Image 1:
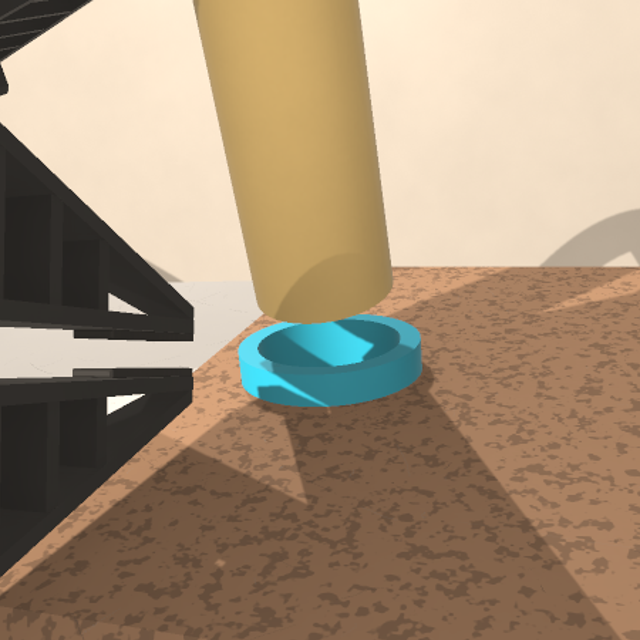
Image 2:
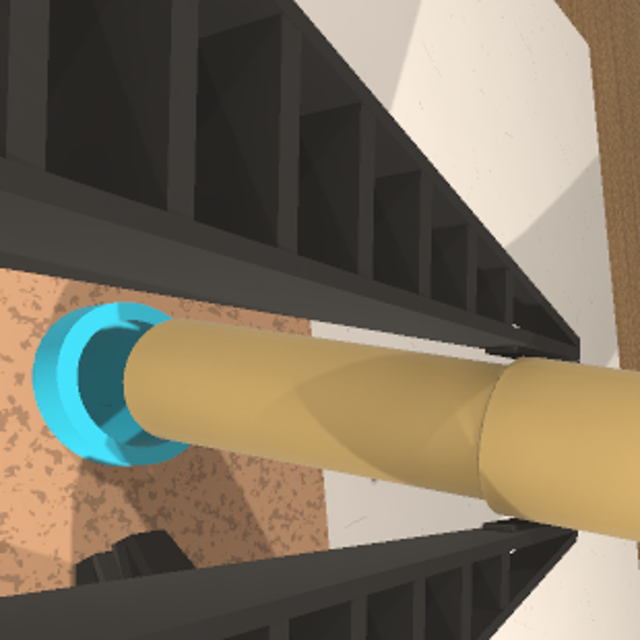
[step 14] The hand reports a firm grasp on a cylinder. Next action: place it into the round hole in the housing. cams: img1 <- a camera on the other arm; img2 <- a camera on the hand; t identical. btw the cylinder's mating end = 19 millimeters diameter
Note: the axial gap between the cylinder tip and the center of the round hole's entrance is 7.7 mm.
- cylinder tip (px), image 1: (324, 288)
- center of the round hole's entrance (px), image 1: (328, 341)
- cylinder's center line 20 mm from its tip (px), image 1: (300, 149)
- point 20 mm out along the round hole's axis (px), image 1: (316, 199)
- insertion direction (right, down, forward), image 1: [0.09, 0.94, 0.32]
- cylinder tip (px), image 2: (182, 379)
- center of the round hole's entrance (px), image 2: (142, 383)
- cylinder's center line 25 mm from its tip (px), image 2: (320, 402)
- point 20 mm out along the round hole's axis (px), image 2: (249, 373)
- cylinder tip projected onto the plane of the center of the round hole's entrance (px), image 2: (142, 383)
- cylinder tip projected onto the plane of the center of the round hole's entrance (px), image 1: (328, 341)
